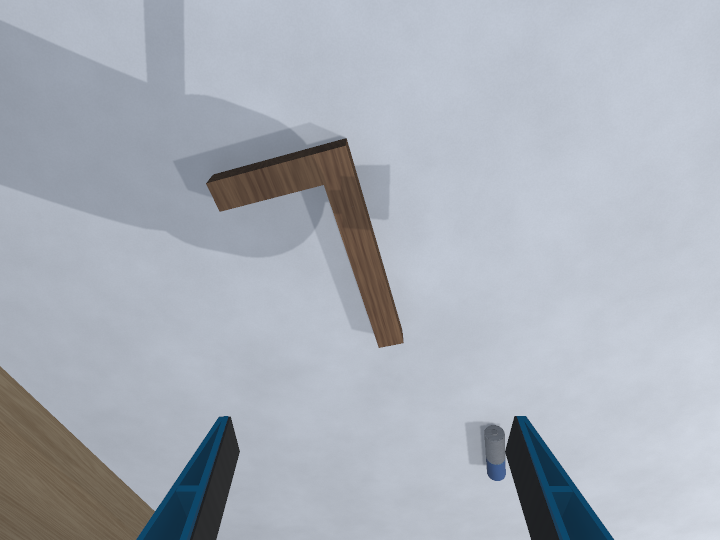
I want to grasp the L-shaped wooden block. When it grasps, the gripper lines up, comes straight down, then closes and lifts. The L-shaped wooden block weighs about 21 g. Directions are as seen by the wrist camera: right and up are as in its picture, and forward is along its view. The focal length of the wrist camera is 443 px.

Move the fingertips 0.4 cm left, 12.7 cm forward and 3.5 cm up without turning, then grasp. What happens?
It's held firmly, and lifts cleanly.

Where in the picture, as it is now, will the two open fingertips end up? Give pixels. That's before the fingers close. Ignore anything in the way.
(289, 292) and (427, 292)

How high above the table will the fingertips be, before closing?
0.8 cm

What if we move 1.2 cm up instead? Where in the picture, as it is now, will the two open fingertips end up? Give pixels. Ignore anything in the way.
(235, 392) and (509, 392)

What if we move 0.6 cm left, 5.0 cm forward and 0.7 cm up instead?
(256, 371) and (452, 370)

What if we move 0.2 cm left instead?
(227, 434) and (501, 434)

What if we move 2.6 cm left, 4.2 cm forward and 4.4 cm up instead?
(198, 279) and (404, 277)

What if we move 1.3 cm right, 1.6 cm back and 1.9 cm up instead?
(270, 383) and (584, 382)

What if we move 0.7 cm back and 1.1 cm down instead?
(228, 483) and (518, 484)
